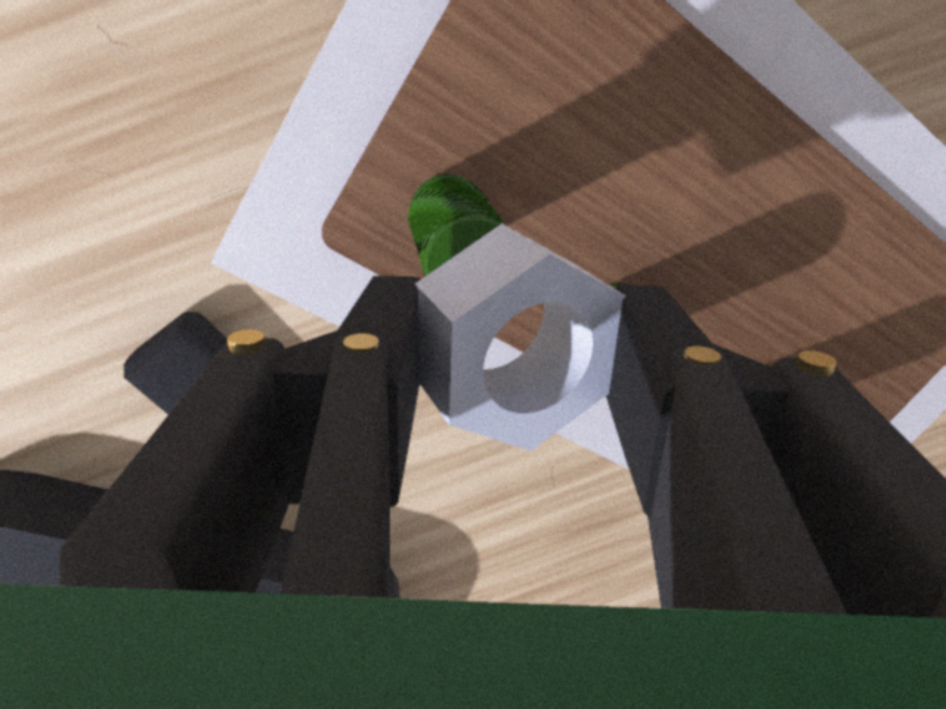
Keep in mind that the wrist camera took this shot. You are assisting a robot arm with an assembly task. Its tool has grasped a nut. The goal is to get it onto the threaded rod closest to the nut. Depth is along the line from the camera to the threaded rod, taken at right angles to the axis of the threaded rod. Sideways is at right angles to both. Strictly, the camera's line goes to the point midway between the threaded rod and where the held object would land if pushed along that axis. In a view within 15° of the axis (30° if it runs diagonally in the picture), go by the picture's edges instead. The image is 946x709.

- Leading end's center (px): [495, 319]
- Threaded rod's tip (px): [472, 264]
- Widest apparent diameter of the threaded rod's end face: 91 px
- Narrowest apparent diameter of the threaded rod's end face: 85 px
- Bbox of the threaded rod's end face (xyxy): [427, 220, 517, 306]
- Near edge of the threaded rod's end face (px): [453, 225]
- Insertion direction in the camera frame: [-0.17, -0.45, 0.87]
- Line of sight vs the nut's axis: 36°
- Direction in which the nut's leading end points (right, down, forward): [-0.41, -0.43, 0.80]
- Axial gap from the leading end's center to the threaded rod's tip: 12.8 mm
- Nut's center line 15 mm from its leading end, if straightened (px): [513, 356]
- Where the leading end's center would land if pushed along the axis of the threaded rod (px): [483, 293]
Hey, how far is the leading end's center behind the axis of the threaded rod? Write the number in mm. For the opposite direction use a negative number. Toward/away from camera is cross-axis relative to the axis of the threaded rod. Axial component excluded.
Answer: +6.7
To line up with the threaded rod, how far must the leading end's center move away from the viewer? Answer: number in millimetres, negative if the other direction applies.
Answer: -6.7
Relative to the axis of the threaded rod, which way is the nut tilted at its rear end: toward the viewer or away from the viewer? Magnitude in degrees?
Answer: Away, 7°
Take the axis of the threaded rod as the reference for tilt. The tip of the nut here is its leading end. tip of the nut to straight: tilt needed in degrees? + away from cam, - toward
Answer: +7°
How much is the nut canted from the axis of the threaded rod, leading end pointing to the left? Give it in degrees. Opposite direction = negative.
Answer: +13
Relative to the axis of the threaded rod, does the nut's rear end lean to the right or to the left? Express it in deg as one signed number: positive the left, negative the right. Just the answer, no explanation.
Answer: -13
